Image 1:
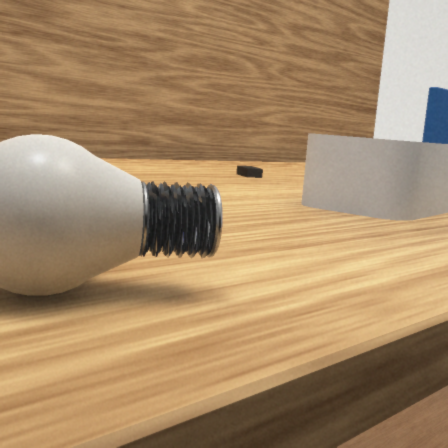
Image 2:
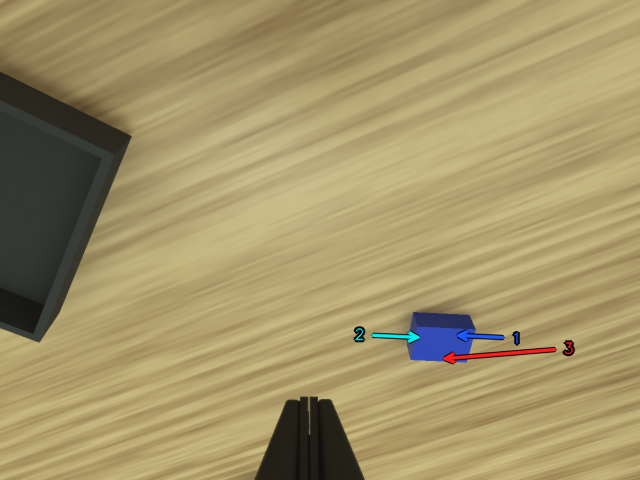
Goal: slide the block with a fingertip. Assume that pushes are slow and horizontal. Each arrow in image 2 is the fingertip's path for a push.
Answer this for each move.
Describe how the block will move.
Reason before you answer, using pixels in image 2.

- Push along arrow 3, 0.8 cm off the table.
Center of mass: (440, 337)
Path: (554, 349) to (445, 358)
Looking along the push, its line passes 1.3 cm left of the center of mass.
Pushing on the left turns it clockwise.
Answer: It slides, and turns clockwise by about 25° (seen from above).
